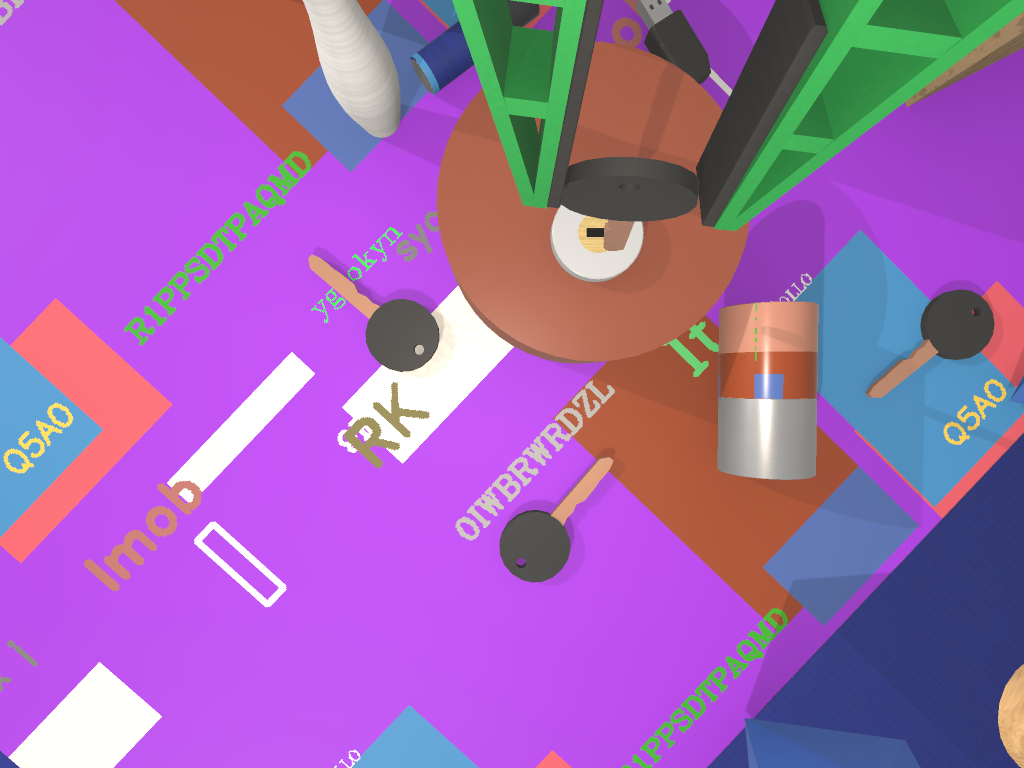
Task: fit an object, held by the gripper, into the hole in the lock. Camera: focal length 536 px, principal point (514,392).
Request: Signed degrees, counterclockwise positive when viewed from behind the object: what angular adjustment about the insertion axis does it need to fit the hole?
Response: +7
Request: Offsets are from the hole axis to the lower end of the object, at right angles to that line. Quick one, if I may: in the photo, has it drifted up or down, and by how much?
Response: Down, 9.0 mm
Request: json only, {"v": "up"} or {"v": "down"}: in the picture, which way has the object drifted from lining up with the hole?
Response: {"v": "down"}
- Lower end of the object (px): (610,246)
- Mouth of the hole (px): (598,232)
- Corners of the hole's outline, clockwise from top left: (586,227), (610,227), (610,237), (586,237)
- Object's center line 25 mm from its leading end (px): (617,222)
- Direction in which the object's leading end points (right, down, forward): [0.11, -0.04, 0.99]
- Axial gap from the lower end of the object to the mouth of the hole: 18.7 mm
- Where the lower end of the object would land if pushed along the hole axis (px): (598,261)
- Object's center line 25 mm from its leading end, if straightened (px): (633,221)
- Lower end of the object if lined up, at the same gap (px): (611,214)
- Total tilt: 9 degrees
